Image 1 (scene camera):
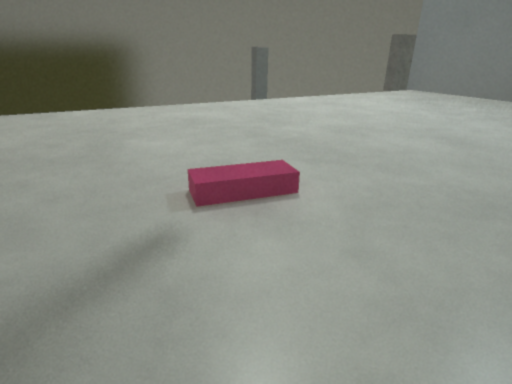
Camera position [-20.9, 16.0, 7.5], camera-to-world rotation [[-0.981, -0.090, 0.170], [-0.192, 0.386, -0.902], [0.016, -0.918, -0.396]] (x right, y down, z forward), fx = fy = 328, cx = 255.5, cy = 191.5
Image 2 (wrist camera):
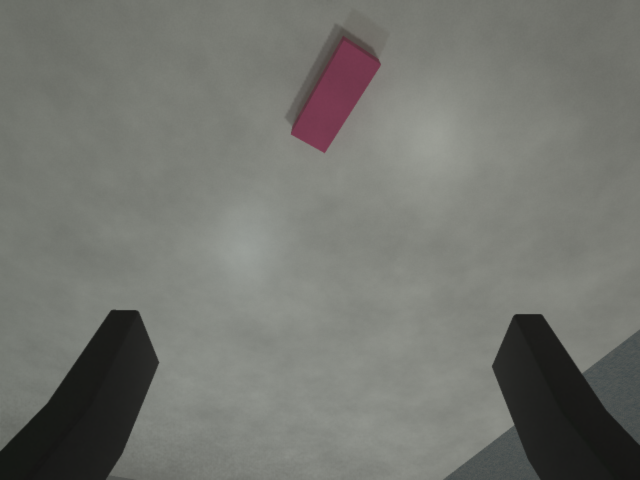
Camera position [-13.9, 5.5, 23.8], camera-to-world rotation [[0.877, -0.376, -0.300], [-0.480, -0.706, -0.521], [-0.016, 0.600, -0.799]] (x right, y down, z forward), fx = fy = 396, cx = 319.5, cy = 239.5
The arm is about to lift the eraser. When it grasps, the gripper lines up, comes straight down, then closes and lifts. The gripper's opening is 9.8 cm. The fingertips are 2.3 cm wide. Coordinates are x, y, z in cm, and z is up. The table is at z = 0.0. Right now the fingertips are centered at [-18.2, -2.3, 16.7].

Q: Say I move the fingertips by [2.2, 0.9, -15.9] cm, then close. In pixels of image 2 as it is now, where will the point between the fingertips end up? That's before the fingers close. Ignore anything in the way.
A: [352, 96]

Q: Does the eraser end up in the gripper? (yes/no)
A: yes
